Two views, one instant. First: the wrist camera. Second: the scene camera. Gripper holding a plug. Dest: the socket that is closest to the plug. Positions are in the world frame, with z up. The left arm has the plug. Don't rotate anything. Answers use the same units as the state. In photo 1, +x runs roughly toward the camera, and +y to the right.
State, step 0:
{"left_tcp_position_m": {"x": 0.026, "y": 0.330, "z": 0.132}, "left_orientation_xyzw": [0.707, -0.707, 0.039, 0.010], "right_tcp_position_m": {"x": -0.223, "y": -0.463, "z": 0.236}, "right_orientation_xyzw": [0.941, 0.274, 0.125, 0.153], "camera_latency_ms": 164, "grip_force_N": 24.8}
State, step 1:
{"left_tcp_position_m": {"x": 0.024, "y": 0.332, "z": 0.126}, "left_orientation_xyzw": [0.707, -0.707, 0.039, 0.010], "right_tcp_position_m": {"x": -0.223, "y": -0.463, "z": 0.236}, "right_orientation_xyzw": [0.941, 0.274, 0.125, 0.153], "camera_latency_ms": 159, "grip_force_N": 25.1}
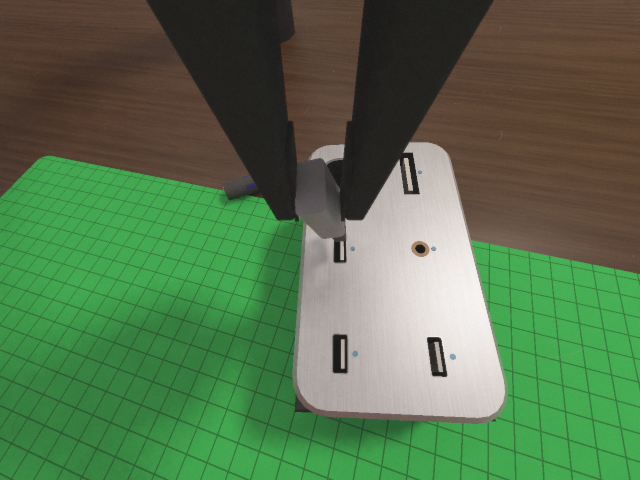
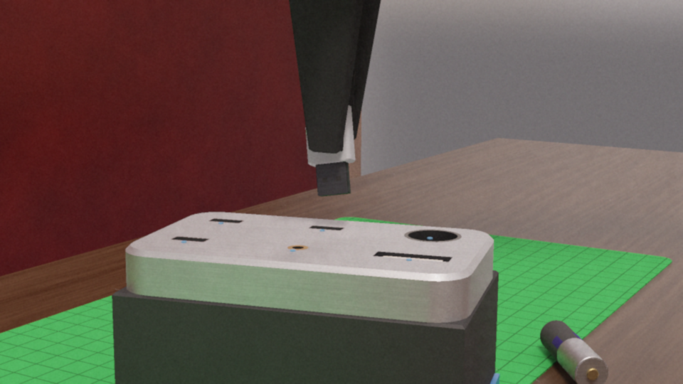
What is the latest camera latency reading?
159 ms
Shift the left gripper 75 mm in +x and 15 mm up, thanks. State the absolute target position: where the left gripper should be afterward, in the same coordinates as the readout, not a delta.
{"x": 0.099, "y": 0.332, "z": 0.141}
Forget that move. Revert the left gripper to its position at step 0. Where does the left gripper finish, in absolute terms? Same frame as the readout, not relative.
{"x": 0.026, "y": 0.330, "z": 0.132}
